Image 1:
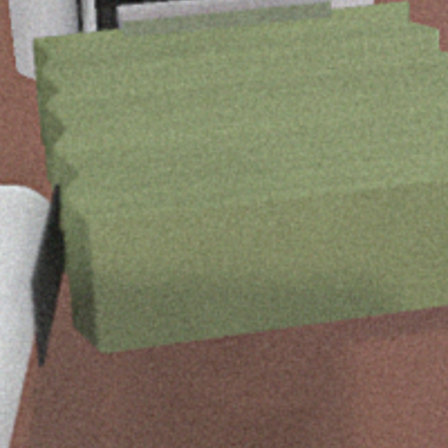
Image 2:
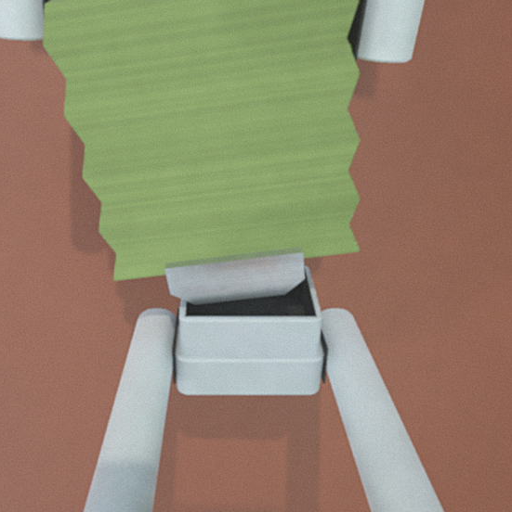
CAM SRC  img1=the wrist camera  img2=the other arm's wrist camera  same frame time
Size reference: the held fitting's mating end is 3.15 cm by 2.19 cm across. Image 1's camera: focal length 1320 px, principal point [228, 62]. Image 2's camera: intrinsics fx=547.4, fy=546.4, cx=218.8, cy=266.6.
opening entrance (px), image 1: [196, 49]
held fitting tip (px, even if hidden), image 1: [214, 50]
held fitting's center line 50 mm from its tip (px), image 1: [289, 182]
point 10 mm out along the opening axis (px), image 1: [199, 72]
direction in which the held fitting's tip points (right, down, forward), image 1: [-0.20, -0.34, 0.92]
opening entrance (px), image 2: [248, 290]
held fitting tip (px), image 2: [238, 281]
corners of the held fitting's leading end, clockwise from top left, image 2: [197, 270], [278, 260], [284, 294], [195, 304]
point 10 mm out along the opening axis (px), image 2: [250, 257]
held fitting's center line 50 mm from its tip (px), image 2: [209, 85]
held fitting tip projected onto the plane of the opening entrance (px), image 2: [238, 292]
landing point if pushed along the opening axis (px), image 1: [213, 42]
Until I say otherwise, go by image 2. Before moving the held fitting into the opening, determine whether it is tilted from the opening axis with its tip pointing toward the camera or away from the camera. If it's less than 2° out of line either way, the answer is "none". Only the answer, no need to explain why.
none
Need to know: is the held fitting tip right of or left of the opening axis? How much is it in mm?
left, 2.7 mm
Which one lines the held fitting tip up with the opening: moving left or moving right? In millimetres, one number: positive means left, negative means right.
-2.7
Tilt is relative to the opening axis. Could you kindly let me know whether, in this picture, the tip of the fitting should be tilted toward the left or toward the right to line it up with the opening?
The tip should be tilted toward the left.
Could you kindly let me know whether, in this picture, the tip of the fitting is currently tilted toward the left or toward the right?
The tip is tilted toward the right.
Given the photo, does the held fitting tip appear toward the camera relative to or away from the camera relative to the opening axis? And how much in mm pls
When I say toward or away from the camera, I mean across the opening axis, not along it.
toward, 1.1 mm
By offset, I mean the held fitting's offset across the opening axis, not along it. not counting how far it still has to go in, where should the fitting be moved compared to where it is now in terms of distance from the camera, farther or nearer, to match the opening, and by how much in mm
farther, 1.1 mm
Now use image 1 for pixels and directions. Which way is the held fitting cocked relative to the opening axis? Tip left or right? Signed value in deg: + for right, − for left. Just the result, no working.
-8
